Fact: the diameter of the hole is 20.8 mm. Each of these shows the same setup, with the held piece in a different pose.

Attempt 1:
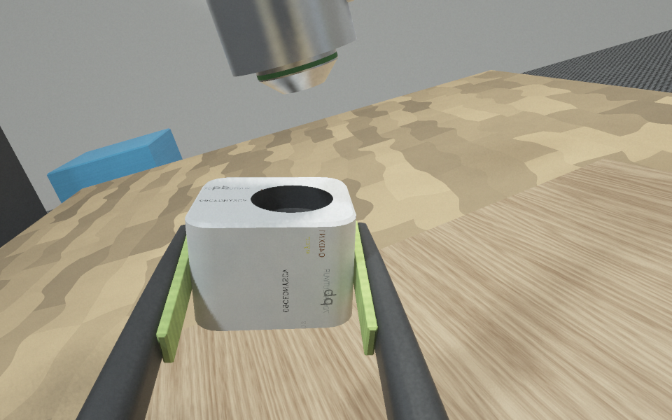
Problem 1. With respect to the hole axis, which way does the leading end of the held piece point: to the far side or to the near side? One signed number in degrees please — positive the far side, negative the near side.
1
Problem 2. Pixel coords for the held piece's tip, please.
[303, 86]

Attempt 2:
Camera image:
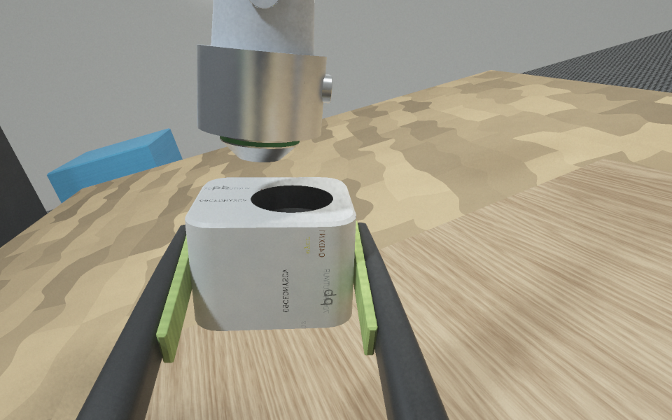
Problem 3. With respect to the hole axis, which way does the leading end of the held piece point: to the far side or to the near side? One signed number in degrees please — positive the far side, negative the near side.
-2
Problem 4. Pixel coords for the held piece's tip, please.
[259, 157]

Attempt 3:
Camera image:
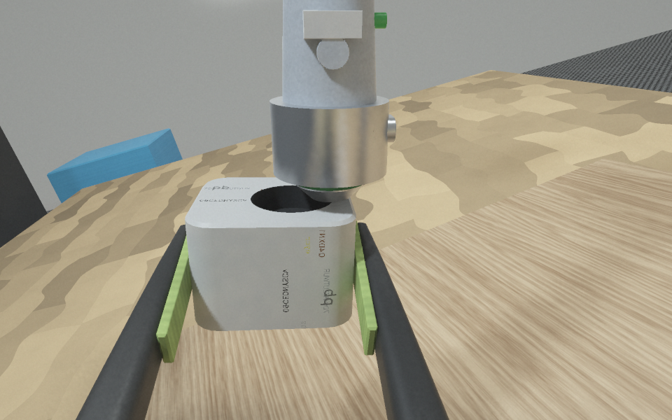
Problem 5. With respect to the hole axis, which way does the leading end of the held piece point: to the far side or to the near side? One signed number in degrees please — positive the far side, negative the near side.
0
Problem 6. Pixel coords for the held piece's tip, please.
[330, 195]

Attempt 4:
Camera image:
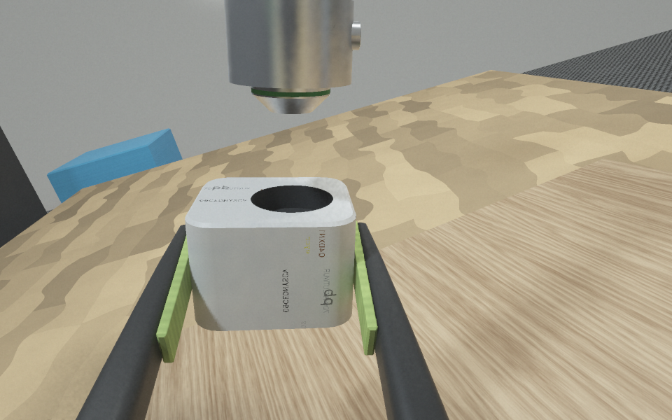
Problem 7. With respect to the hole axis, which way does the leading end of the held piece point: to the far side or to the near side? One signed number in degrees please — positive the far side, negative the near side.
0
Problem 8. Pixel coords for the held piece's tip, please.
[291, 110]

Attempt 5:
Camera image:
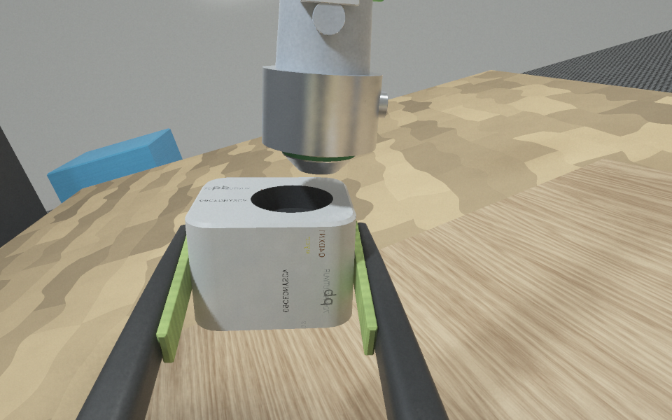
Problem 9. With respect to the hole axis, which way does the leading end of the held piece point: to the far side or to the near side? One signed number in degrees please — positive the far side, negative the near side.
-1
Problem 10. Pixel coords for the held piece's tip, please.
[317, 169]

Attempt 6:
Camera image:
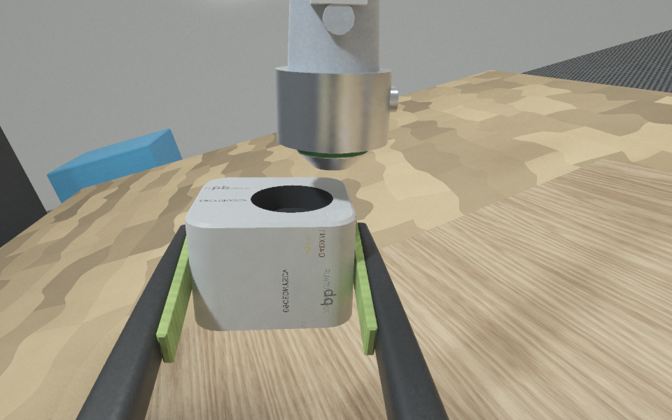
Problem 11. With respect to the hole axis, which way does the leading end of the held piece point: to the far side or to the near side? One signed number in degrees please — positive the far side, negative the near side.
0
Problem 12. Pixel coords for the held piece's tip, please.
[332, 165]
